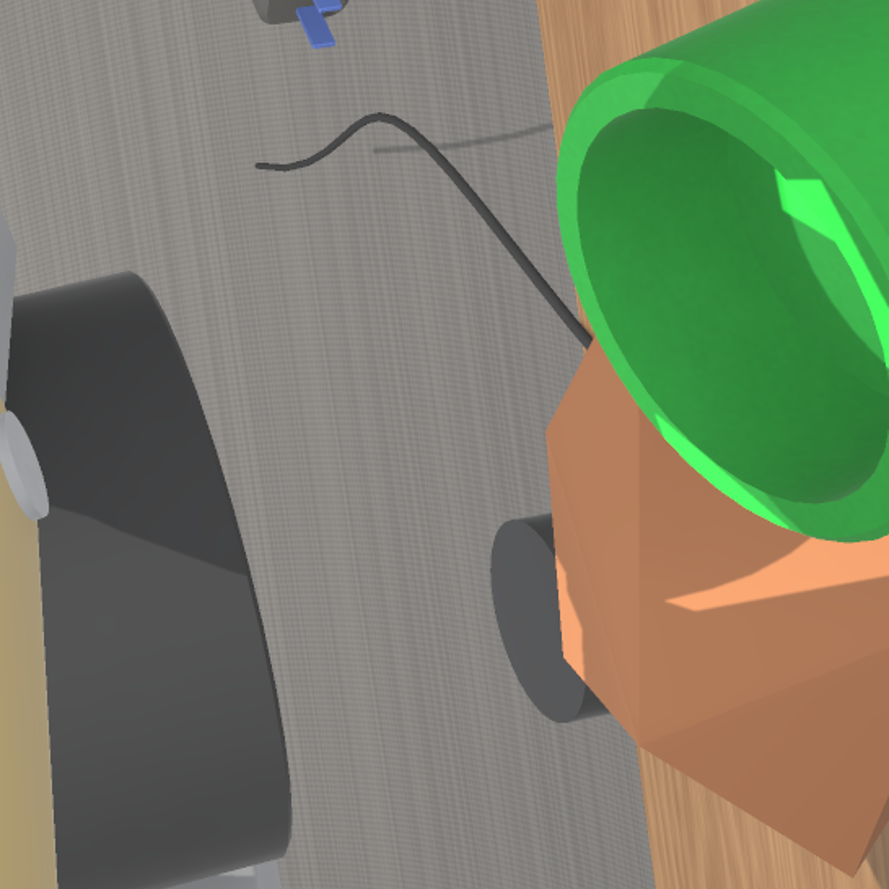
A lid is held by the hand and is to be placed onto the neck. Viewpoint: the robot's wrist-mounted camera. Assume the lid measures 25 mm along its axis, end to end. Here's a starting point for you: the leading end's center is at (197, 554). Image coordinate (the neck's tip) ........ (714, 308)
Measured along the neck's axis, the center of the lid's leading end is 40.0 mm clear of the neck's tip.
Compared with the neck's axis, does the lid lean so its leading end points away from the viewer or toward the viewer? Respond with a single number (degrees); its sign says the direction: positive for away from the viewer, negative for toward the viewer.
-1

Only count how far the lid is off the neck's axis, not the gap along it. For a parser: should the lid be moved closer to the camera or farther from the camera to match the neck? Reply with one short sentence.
It should be moved closer to the camera.

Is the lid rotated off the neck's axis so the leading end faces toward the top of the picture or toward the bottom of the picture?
Down

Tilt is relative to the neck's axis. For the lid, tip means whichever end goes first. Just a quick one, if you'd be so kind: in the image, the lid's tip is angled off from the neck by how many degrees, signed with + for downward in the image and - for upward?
+12°
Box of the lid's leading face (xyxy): [123, 270, 293, 855]
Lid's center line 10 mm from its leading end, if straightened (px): (69, 617)
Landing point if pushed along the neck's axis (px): (679, 319)
